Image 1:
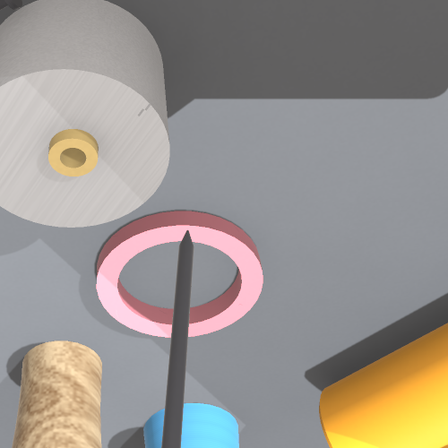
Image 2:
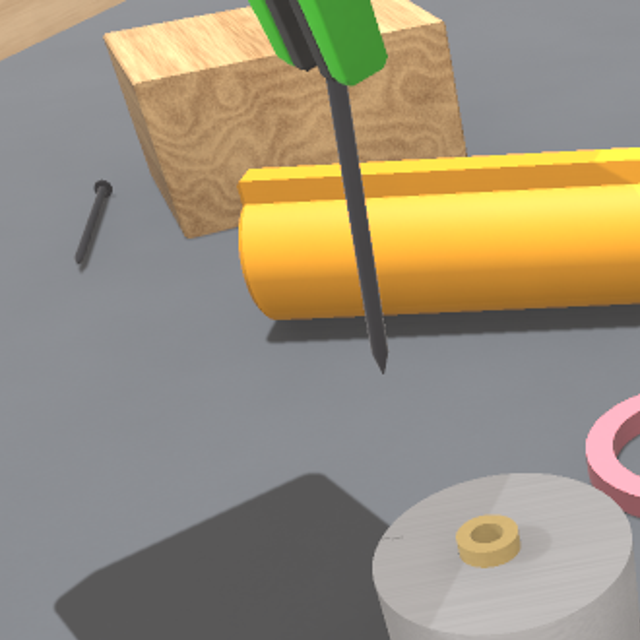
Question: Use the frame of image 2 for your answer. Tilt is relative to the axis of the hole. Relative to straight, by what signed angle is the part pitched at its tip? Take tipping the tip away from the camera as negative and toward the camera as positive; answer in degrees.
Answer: -6°

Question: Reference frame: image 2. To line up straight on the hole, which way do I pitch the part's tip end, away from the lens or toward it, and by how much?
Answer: Toward the lens, 6°

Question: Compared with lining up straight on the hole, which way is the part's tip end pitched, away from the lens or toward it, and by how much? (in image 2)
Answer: Away from the lens, 6°

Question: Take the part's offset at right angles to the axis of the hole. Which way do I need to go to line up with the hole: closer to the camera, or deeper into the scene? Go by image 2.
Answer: Closer to the camera.

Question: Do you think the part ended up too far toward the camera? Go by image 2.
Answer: No

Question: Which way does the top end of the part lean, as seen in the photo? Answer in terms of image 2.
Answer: Right

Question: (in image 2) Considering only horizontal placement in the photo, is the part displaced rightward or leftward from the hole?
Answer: It's displaced leftward.

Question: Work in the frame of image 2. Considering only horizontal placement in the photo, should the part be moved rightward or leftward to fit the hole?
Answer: It should be moved rightward.

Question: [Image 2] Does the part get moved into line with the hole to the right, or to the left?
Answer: right
